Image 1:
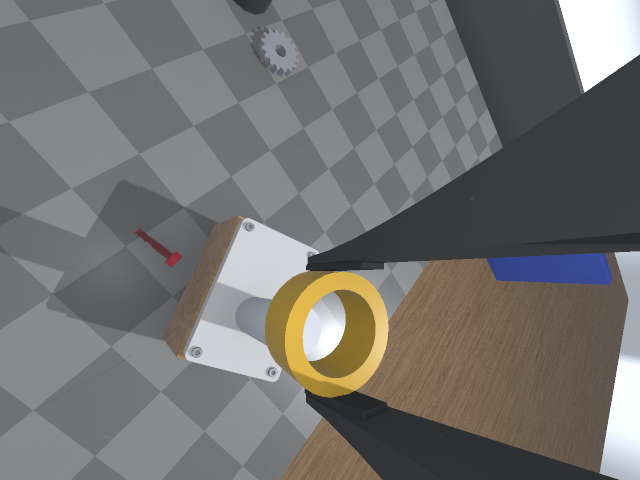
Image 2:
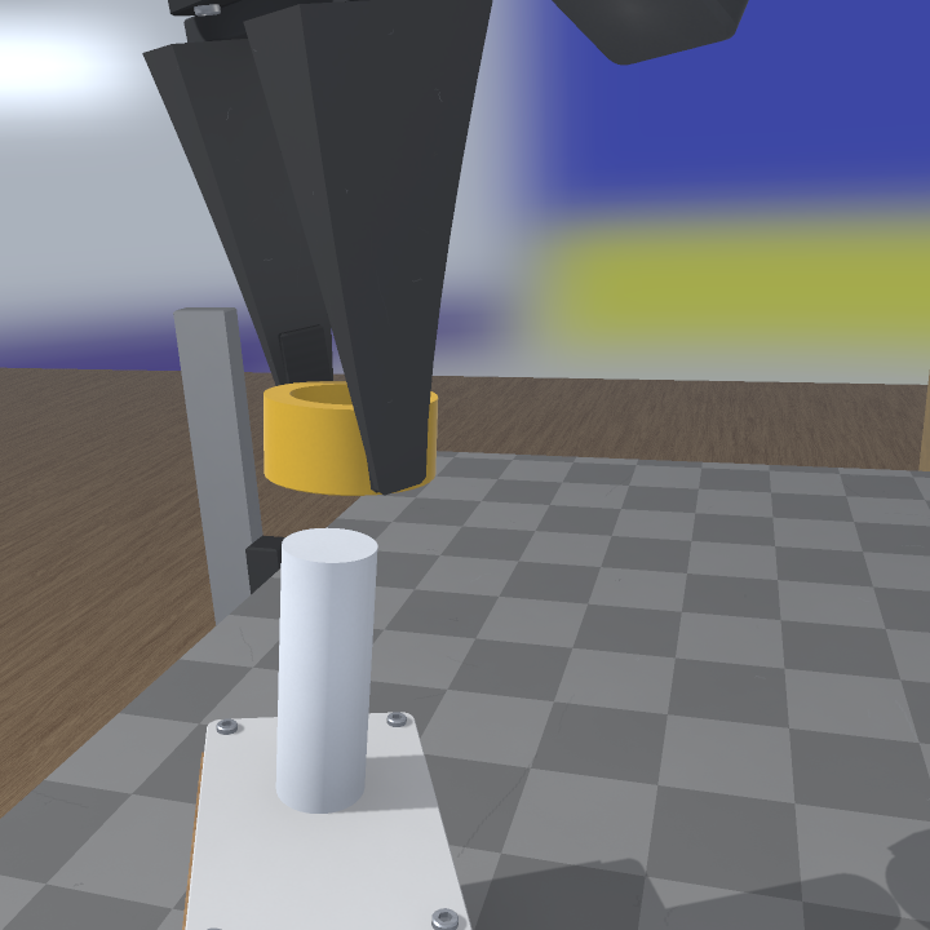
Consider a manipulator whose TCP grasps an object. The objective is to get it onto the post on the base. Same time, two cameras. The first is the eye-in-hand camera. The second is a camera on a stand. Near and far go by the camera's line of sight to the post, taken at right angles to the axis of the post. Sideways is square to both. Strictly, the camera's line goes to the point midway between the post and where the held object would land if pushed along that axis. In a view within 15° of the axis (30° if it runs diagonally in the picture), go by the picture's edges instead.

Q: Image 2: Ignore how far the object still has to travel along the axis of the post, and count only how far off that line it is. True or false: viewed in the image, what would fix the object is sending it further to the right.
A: False
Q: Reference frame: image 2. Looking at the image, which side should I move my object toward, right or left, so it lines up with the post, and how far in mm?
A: Left, 4.0 mm
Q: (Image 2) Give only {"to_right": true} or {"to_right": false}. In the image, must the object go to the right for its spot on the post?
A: {"to_right": false}
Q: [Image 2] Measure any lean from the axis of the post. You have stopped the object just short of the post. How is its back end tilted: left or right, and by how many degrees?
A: Left, 2°
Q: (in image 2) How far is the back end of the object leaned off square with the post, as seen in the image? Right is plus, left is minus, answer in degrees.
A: -2°
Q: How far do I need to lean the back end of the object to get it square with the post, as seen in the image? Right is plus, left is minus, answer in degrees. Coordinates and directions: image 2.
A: 2°
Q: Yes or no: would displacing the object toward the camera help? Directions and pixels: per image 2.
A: No
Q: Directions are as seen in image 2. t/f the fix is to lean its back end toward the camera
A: true
